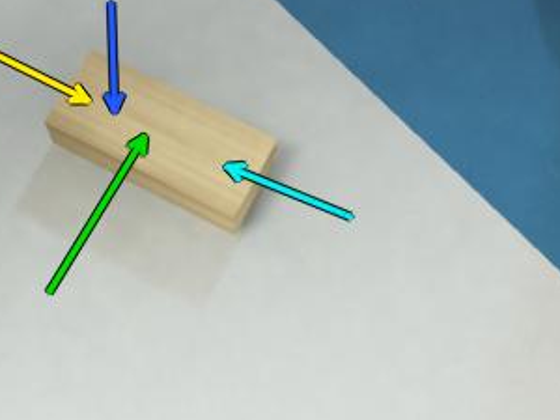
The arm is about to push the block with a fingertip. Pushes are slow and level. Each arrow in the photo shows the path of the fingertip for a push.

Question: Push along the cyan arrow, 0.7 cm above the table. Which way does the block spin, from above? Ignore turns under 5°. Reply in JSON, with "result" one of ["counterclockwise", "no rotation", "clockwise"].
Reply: {"result": "no rotation"}
